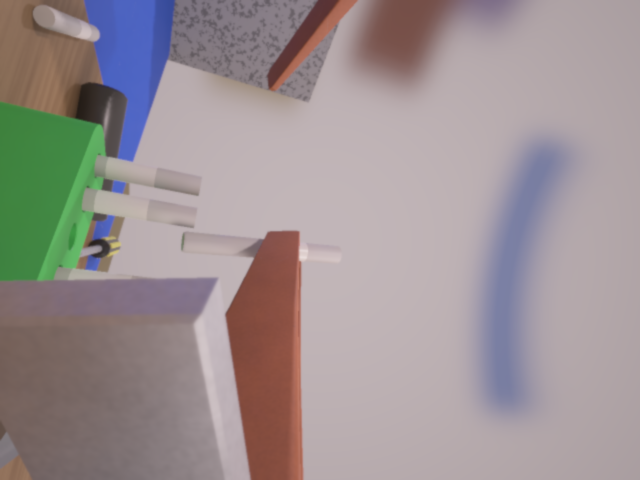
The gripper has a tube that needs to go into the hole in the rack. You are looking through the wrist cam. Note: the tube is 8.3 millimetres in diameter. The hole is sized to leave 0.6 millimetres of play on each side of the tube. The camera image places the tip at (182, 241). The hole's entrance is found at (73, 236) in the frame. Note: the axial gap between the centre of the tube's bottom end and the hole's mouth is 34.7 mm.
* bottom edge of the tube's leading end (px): (181, 251)
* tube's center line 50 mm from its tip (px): (300, 251)
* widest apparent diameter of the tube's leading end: 19 px
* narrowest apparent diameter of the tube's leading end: 3 px
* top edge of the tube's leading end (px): (183, 232)
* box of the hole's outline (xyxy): [68, 223, 77, 250]
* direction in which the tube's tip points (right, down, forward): [-0.88, -0.09, -0.46]
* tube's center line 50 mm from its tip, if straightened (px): (304, 260)
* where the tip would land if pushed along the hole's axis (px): (79, 226)
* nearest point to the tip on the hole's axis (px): (181, 252)
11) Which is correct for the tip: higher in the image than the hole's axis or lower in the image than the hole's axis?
higher
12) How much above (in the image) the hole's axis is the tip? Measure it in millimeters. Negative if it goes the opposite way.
3.9
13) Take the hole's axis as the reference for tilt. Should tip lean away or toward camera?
away
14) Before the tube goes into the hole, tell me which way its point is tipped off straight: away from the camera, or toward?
Toward
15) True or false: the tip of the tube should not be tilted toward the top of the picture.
False
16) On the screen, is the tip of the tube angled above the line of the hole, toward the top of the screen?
No
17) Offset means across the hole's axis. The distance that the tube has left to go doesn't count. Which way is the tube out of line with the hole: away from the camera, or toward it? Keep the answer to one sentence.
It is out of line away from the camera.
